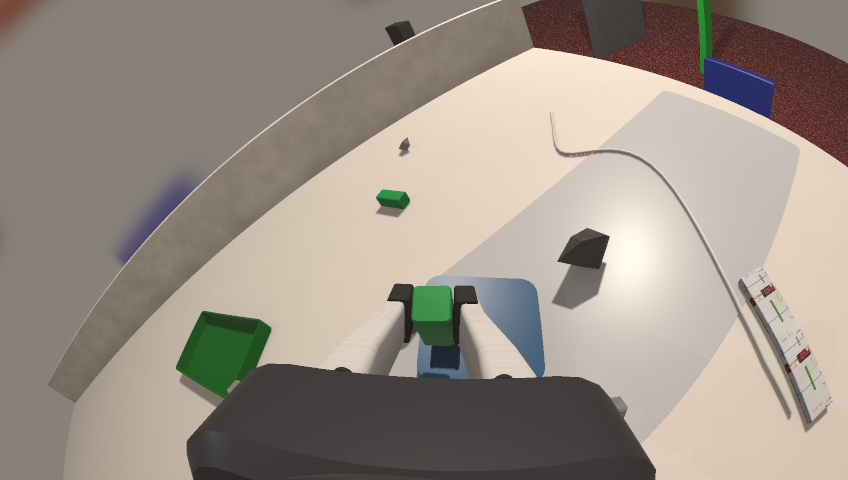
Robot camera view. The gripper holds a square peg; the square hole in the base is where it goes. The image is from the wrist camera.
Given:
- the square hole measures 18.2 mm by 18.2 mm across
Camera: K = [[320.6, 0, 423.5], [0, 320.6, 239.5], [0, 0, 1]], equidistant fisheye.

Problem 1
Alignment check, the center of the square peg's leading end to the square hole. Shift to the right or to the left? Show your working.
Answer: Tip at [439, 330], square hole at [445, 356]
Gap along the axis ≈ 30.8 mm
Pushed straight in, it lands at [438, 351]
Its miss has a component of 6.8 px to the left
Scale that way ≈ 1.62 px/mm
Offset = 6.8 / 1.62 = 4.2 mm
Answer: right
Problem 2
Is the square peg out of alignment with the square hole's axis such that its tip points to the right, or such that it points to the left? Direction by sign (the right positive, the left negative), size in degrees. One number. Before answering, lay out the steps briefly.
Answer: Tip at [439, 330]
30 mm back along its center line: [434, 312]
If it were straight, that would be at [440, 303]
The difference has a component of 5.5 px to the left
At about 2.19 px/mm, that's 5.5 / 2.19 = 2.5 mm
Its back end leans asin(2.5 / 30) = 5° that way, so its tip points to the right
Answer: 5
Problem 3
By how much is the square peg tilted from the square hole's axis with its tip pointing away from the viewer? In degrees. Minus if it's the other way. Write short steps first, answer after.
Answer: If it were straight, the square peg would be seen about 25° from end-on
It's seen about 17° from end-on
Its back end leans 25 - 17 = 8° toward the viewer, so its tip points away from the viewer
Answer: 8
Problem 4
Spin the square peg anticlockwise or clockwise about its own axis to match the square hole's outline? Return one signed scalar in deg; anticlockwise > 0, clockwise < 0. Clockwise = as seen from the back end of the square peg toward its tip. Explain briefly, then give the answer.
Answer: Across its tip, its midline runs from [425, 330] to [453, 330]
Matched to the square hole, that would run from [425, 330] to [453, 331]
So it's rolled about 2° anticlockwise
Answer: -2
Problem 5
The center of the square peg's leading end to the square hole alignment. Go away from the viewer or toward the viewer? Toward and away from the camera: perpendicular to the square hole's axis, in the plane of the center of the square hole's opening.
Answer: toward
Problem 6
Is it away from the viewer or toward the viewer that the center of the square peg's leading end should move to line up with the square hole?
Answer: toward
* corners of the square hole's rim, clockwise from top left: [431, 342], [460, 344], [459, 371], [429, 369]
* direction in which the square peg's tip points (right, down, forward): [0.12, 0.53, 0.84]
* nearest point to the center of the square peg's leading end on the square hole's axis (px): [447, 337]
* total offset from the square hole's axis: 5.5 mm
